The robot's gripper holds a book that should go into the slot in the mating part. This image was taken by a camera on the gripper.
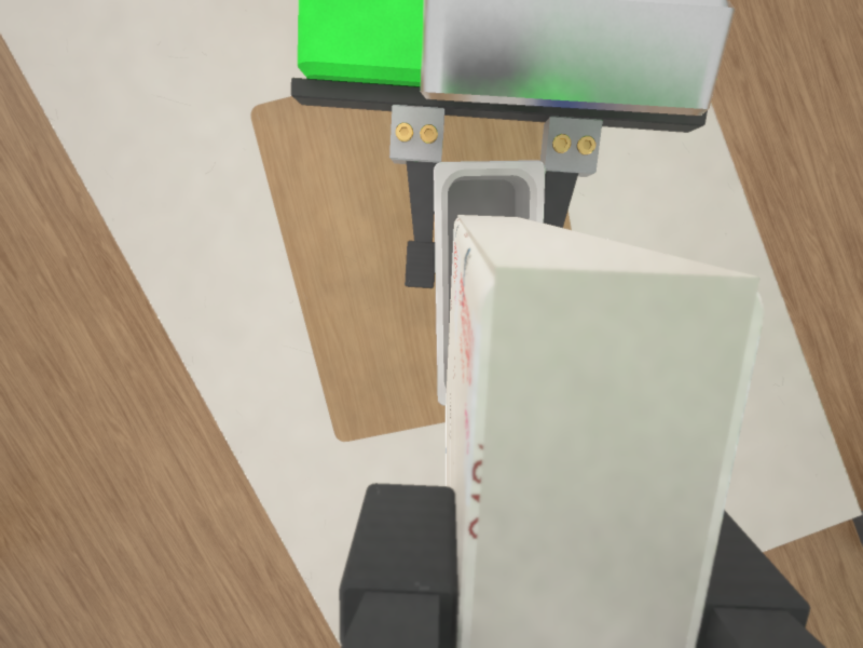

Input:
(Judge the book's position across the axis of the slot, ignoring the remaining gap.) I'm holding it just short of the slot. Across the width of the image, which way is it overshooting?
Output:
To the left.

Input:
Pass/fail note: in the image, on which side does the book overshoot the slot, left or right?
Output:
Left

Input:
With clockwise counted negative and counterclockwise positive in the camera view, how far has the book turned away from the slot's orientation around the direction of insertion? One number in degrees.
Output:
-3.2°

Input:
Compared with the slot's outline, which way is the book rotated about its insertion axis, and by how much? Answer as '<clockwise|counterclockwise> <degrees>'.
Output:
clockwise 3.2

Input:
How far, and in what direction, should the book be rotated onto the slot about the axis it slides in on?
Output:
3.2 degrees counterclockwise

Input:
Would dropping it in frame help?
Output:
No

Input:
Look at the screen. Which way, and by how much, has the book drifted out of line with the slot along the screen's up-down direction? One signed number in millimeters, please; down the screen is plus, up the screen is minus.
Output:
+9.1 mm

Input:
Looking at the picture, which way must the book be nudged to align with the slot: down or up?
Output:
Up
